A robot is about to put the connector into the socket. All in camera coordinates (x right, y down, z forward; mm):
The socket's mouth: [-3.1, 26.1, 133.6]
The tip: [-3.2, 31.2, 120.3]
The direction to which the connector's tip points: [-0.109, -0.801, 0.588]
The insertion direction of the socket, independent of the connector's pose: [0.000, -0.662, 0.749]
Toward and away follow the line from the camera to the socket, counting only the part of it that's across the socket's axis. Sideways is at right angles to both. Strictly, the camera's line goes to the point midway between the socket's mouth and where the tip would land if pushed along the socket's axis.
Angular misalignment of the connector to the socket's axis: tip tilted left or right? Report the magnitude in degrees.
7 degrees left

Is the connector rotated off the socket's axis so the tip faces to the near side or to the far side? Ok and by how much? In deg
12 degrees to the near side

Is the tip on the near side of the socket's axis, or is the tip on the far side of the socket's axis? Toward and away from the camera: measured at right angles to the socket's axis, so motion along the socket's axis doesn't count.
Near side
